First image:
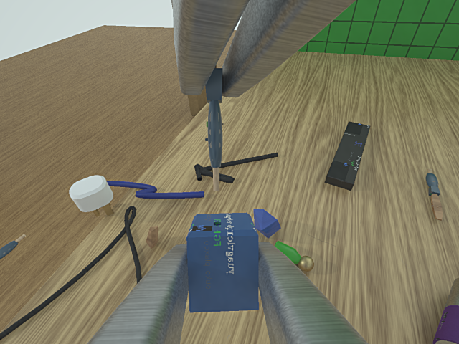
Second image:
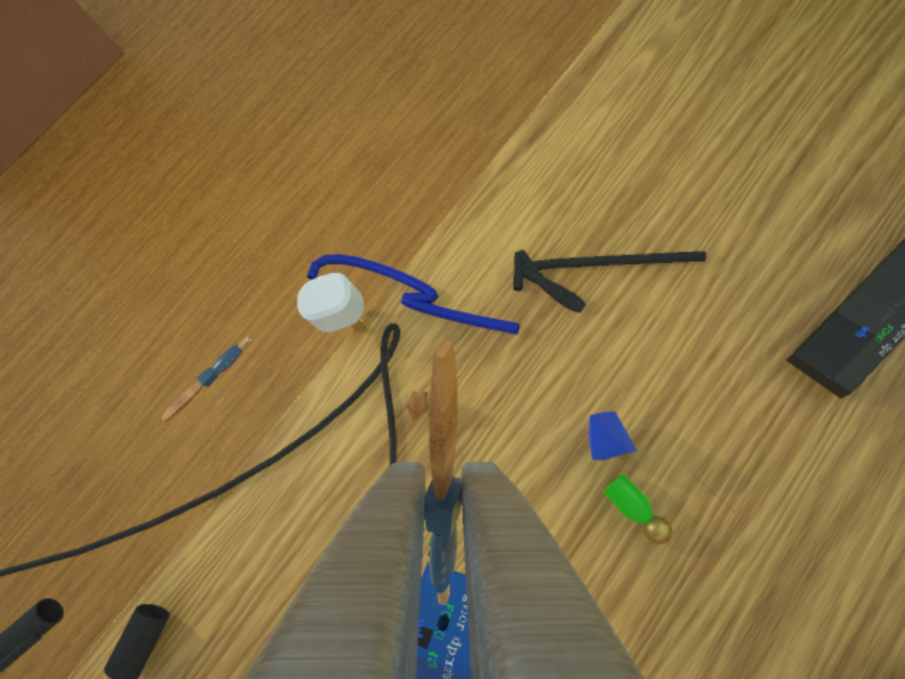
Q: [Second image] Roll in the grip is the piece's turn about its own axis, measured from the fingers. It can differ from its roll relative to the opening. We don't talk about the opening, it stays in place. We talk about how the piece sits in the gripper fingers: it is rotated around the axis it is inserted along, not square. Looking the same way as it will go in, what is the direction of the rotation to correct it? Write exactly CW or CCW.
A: CCW
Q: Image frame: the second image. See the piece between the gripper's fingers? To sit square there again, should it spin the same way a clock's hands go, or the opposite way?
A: It should spin the opposite way to a clock's hands, by 19.8°.
